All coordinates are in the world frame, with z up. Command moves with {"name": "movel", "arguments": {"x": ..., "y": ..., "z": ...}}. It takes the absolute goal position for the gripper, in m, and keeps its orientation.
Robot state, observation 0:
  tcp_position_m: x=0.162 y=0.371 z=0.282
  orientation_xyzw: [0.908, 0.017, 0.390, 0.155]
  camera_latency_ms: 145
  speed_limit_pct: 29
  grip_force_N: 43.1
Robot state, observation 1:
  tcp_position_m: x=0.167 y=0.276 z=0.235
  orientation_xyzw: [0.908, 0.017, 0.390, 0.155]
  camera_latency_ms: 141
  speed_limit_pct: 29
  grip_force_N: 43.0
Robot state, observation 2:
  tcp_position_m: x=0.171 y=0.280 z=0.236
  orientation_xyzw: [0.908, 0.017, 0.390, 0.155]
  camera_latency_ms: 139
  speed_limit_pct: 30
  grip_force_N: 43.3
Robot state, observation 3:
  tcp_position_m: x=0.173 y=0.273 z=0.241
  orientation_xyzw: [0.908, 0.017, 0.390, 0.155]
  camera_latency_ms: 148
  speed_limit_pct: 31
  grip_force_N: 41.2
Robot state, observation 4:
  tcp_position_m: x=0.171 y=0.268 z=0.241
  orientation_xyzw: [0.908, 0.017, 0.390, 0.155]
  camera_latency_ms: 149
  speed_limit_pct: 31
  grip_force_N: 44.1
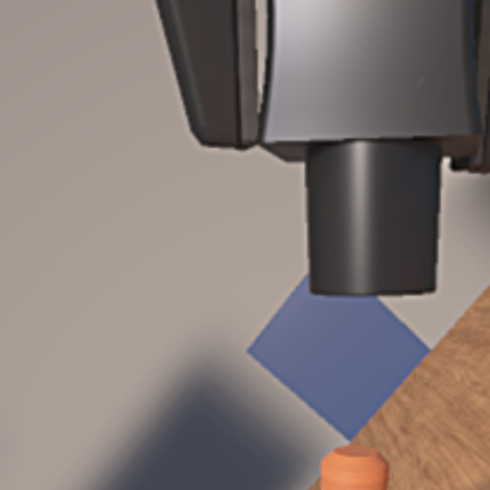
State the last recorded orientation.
[0.908, 0.017, 0.390, 0.155]
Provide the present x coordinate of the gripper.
0.171
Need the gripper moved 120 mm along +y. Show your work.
Now at x=0.171 y=0.268 z=0.241
Move by x=0.000 y=0.120 z=0.000
x: 0.171 + 0.000 = 0.171
y: 0.268 + 0.120 = 0.388
z: 0.241 + 0.000 = 0.241
Answer: {"name": "movel", "arguments": {"x": 0.171, "y": 0.388, "z": 0.241}}
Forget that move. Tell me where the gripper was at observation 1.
x=0.167 y=0.276 z=0.235
